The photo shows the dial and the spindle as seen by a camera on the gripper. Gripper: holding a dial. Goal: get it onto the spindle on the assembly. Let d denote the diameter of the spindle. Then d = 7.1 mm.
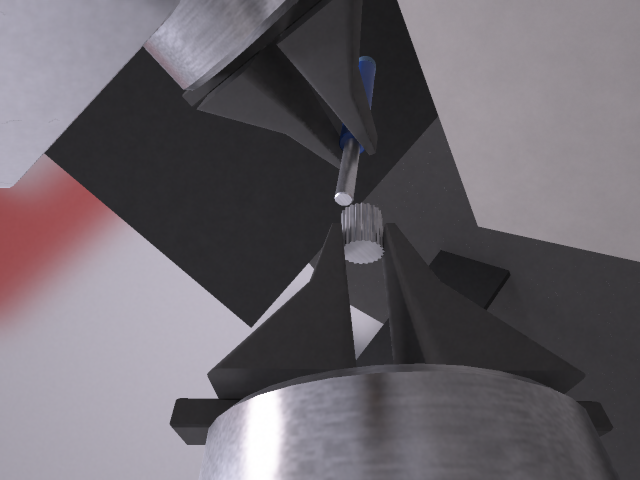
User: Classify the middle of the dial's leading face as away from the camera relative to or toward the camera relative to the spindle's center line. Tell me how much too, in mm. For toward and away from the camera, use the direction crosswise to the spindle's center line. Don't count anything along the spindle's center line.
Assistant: 0 mm
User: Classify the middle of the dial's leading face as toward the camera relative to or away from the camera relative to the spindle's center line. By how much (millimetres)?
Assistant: 0 mm
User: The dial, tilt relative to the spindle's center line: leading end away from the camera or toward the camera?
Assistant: Toward
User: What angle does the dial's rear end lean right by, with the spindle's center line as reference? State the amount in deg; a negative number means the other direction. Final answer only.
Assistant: +6
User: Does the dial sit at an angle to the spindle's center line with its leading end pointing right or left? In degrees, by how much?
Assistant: Left, 6 degrees
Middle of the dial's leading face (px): [361, 216]
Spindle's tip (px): [343, 199]
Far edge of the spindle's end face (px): [343, 205]
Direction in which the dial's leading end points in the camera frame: [0.06, -0.83, 0.56]
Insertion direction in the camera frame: [0.16, -0.76, 0.63]
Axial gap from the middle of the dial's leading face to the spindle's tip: 8 mm
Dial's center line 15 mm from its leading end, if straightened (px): [357, 247]
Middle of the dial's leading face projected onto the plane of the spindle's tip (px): [362, 201]
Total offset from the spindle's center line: 7 mm
